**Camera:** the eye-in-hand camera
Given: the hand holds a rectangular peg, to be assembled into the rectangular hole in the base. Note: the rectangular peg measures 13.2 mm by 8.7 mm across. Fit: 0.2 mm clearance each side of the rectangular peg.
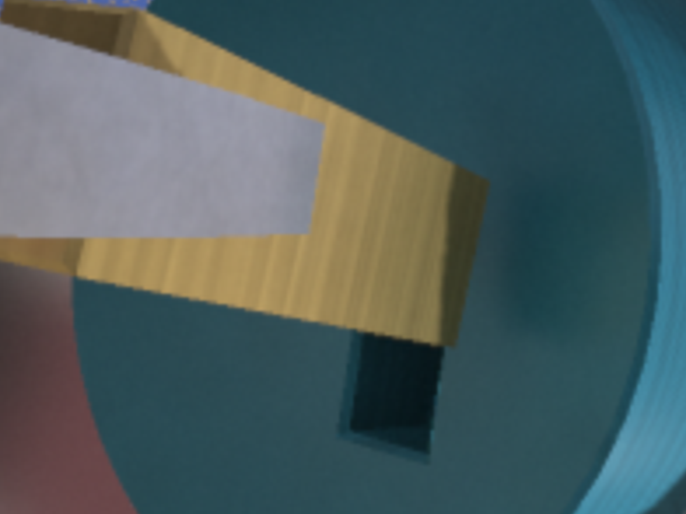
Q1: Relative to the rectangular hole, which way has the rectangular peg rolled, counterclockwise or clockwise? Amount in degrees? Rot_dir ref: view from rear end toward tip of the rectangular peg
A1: 0 degrees
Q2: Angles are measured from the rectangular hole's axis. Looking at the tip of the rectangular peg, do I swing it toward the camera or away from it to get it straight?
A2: Toward
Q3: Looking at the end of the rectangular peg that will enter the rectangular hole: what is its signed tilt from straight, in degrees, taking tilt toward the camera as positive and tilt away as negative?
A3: -12°
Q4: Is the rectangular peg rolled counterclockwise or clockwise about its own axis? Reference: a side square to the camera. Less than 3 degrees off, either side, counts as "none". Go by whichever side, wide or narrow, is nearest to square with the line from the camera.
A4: counterclockwise
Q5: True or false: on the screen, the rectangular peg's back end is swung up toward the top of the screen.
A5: True
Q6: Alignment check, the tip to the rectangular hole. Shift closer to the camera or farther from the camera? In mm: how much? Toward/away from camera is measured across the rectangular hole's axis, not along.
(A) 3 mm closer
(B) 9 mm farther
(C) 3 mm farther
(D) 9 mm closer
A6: B
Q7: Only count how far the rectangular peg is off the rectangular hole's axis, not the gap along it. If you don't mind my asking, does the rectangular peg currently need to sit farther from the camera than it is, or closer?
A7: farther
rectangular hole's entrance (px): [393, 365]
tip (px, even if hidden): [426, 256]
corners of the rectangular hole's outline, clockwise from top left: [365, 280], [445, 296], [422, 455], [343, 431]
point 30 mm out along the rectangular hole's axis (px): [115, 371]
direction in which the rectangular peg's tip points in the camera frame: [0.40, 0.18, 0.90]
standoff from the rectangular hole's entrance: 7 mm
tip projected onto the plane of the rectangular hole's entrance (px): [479, 260]
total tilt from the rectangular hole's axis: 13 degrees
